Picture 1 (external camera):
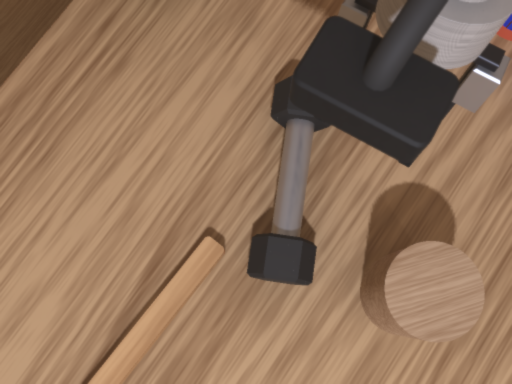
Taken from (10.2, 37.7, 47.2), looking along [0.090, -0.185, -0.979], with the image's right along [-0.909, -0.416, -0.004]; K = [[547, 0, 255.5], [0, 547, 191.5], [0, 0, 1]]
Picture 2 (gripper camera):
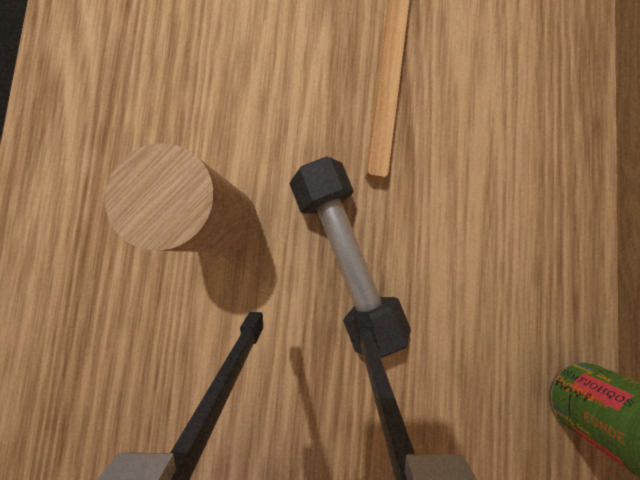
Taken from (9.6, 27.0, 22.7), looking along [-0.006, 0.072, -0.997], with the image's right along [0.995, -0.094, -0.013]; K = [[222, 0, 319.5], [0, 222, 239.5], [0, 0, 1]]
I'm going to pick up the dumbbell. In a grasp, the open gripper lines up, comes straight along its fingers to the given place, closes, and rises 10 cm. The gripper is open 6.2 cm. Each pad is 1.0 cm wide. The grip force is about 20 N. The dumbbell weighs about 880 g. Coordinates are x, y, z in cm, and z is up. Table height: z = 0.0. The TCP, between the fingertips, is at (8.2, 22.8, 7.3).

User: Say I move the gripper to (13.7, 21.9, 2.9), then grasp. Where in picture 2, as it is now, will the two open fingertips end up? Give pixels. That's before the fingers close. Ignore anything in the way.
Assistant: (339, 310) and (410, 309)

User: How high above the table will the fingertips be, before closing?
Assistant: 2.9 cm

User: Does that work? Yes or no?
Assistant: No

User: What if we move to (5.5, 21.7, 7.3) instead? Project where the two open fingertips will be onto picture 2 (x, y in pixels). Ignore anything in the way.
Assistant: (225, 339) and (316, 339)

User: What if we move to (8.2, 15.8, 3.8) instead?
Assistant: (281, 395) and (357, 395)

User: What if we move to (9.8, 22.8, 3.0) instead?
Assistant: (294, 304) and (365, 304)

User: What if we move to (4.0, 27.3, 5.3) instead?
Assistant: (212, 258) and (291, 258)

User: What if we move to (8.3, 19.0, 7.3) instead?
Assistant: (268, 377) and (361, 377)

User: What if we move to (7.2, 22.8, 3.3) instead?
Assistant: (263, 308) and (335, 307)

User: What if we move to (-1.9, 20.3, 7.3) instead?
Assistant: (117, 371) and (208, 371)

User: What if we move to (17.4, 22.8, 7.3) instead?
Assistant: (397, 307) and (488, 307)
